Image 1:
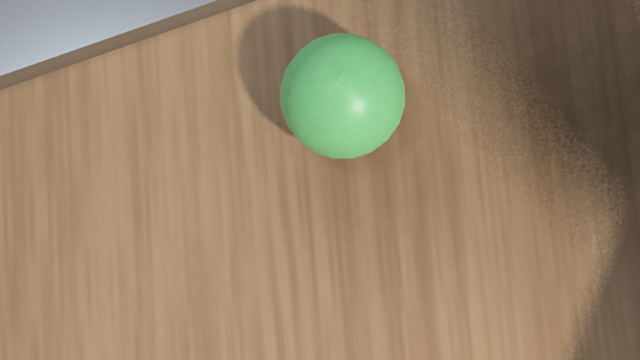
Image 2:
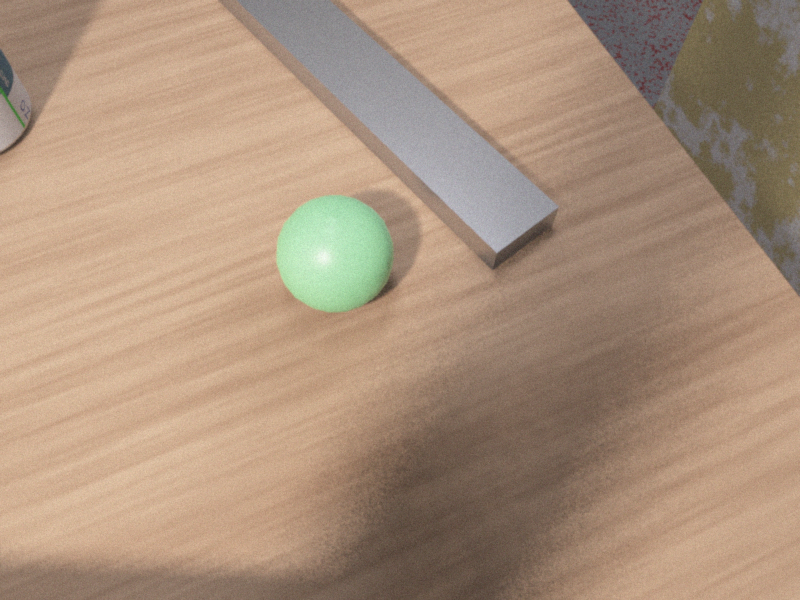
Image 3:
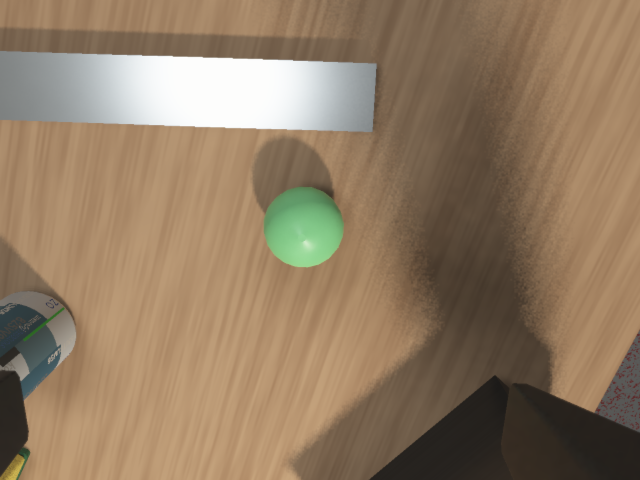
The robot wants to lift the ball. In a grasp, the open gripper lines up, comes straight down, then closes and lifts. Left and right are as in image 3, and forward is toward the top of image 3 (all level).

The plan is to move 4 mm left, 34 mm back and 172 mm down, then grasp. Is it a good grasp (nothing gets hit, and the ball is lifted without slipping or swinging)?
No.

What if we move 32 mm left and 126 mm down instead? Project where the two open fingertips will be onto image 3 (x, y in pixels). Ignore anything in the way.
(119, 235) and (334, 241)

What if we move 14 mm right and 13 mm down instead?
(118, 370) and (544, 380)
